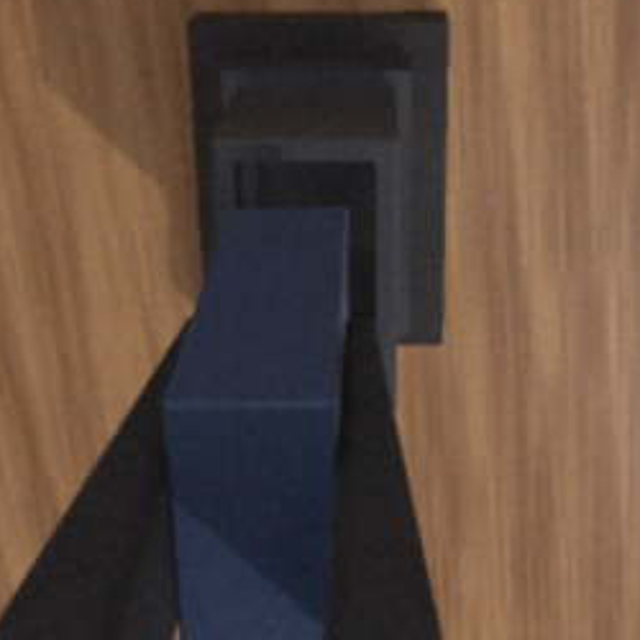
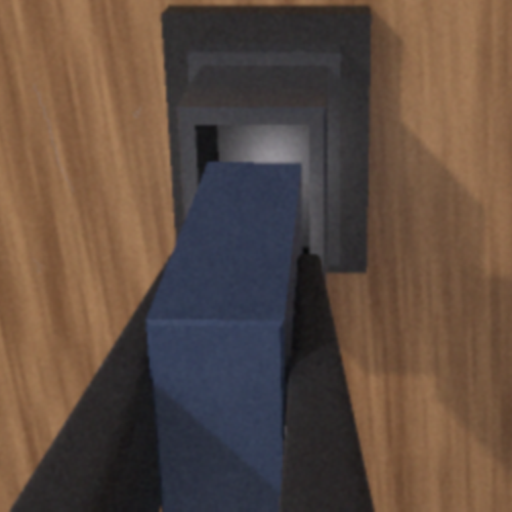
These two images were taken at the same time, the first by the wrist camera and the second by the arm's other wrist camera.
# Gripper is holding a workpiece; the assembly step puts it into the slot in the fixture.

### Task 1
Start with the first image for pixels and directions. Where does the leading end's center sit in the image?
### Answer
[291, 320]
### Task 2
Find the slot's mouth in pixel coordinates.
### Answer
[308, 283]
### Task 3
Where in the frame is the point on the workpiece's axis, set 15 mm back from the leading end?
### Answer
[275, 425]
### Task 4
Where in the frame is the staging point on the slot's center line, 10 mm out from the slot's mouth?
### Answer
[299, 340]
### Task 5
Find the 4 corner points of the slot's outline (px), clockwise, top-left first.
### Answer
[233, 160], [376, 160], [376, 396], [244, 397]
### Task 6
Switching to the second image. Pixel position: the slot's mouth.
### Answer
[254, 223]
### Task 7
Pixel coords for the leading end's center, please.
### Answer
[257, 251]
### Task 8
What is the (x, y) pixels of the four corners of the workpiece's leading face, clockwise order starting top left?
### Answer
[208, 160], [301, 161], [303, 336], [217, 335]
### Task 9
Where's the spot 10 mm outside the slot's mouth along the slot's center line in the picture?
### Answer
[246, 268]
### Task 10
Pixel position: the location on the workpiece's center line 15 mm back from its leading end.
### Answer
[241, 337]
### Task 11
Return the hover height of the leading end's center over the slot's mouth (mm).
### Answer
6.7
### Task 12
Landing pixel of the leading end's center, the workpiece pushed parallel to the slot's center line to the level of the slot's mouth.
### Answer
[262, 222]
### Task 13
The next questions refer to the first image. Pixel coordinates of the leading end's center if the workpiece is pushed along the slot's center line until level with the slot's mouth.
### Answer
[298, 284]
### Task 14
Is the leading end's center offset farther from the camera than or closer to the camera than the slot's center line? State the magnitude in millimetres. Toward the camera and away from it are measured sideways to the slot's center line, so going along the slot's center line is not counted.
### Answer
0.3 mm farther
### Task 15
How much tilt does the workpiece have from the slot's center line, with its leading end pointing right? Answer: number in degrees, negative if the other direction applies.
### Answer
-1
